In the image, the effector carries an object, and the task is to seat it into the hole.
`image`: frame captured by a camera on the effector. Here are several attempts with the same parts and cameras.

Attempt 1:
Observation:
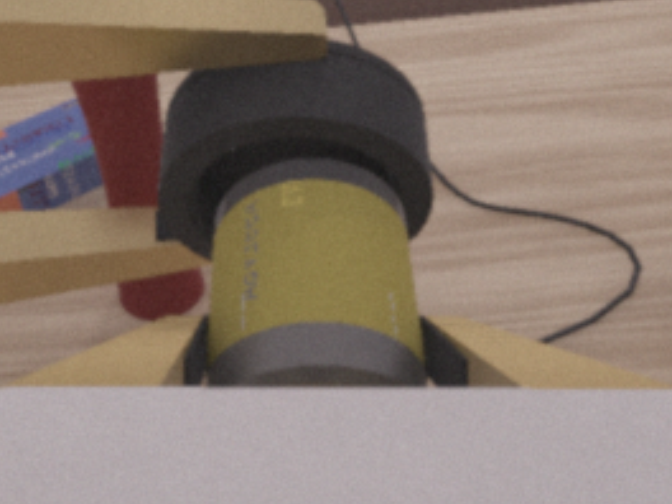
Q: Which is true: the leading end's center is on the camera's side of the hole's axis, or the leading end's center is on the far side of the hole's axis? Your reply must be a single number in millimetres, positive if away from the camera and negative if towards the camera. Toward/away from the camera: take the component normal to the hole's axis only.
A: -0.5

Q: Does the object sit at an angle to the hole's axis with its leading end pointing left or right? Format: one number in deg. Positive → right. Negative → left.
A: -1

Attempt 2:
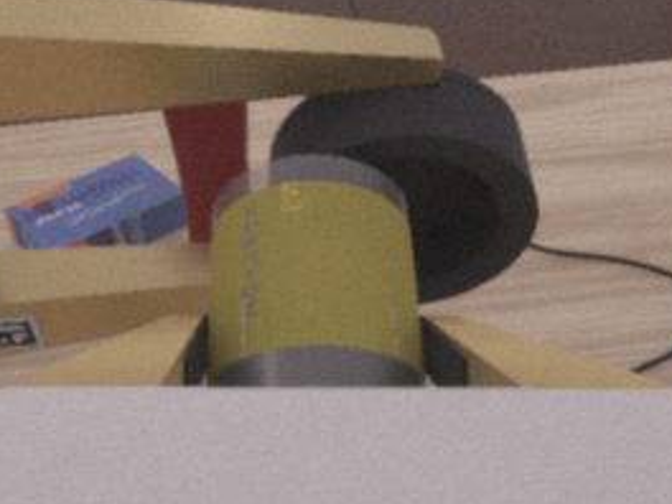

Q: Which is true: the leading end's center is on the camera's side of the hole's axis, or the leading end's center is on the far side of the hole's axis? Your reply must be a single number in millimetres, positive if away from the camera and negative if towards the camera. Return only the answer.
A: -15.6

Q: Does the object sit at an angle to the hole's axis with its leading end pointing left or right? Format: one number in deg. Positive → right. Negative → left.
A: 0

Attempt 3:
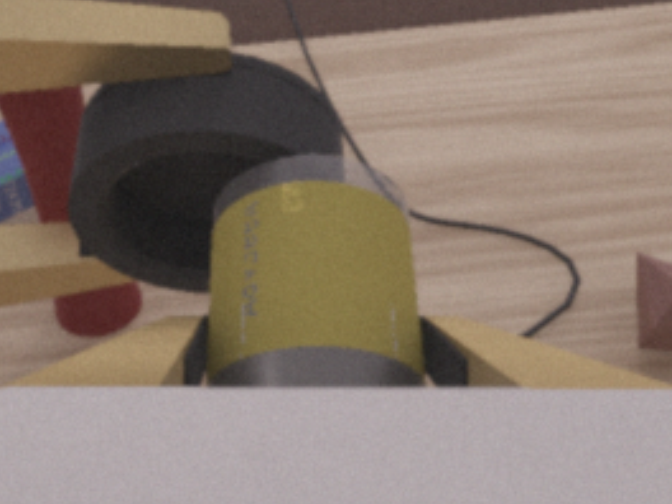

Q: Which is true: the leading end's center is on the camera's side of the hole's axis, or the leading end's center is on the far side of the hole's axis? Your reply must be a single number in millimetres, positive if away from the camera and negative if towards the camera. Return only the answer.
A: -5.7

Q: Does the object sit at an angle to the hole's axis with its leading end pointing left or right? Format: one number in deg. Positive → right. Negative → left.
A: 0

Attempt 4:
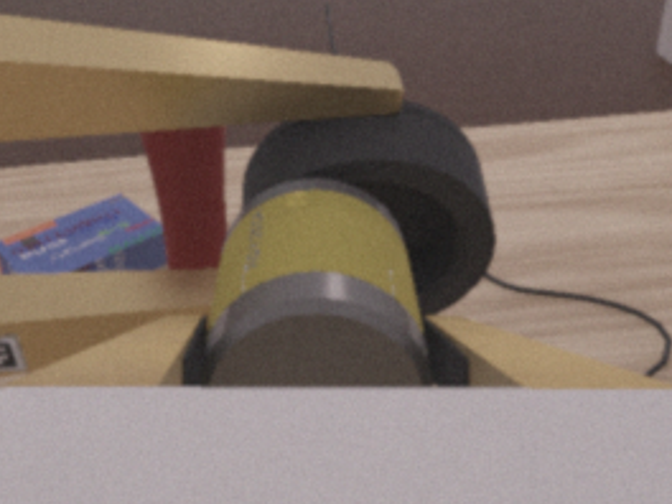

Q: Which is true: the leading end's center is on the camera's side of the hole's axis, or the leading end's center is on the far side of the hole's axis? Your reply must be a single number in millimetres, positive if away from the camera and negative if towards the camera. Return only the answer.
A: -9.9

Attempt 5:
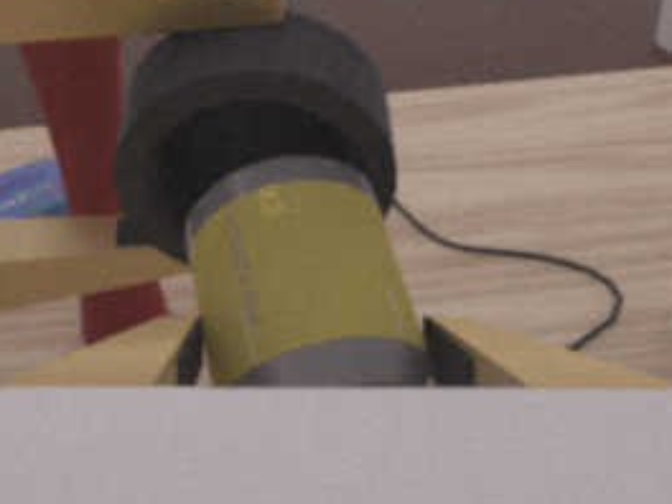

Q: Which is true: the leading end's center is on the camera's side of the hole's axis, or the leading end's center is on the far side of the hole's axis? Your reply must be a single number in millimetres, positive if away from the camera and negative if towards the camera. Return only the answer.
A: 4.1

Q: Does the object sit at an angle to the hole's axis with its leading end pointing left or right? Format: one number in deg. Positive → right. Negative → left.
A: -12

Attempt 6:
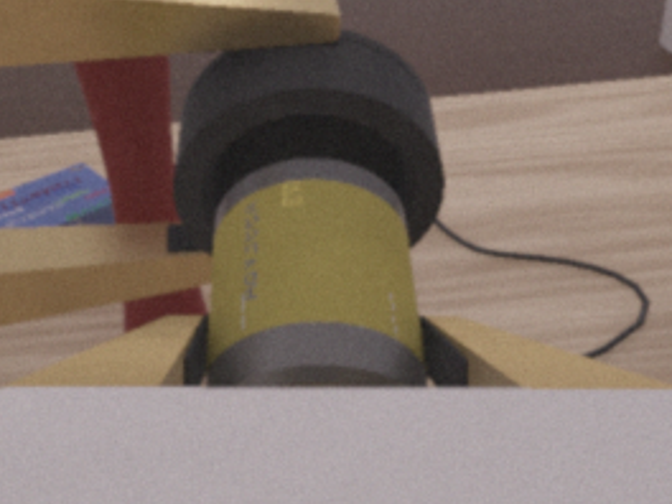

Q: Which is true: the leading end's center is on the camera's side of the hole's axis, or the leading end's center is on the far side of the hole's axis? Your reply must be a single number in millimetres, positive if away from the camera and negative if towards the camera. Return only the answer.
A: 0.0

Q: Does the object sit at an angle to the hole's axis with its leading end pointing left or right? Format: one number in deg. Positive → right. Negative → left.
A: 0

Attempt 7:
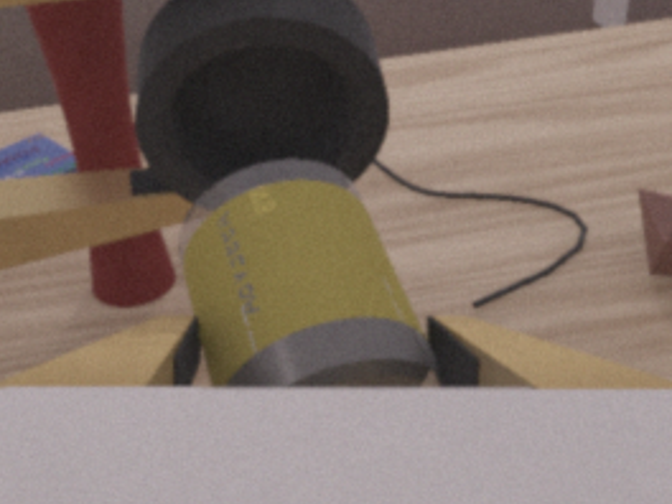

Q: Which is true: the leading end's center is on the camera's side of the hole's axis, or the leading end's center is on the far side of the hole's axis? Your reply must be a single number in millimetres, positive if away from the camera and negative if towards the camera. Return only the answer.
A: 2.4

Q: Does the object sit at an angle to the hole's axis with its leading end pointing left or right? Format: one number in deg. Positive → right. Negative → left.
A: -10

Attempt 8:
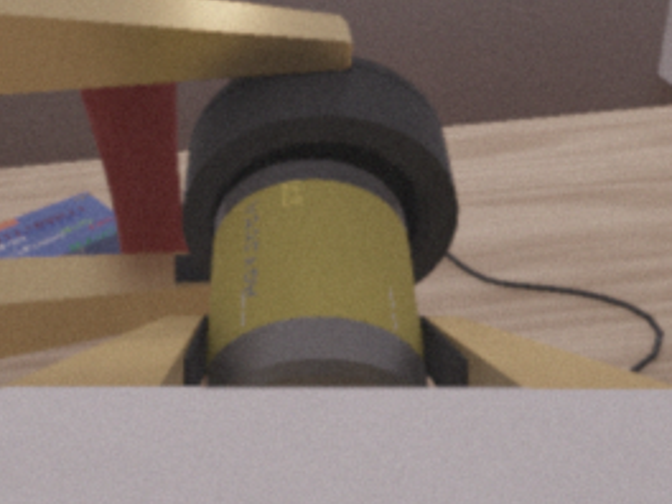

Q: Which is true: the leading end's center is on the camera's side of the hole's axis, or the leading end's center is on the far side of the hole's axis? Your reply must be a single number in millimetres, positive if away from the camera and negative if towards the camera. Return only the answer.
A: -0.9

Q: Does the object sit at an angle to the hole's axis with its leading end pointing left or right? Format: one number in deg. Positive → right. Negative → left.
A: 0
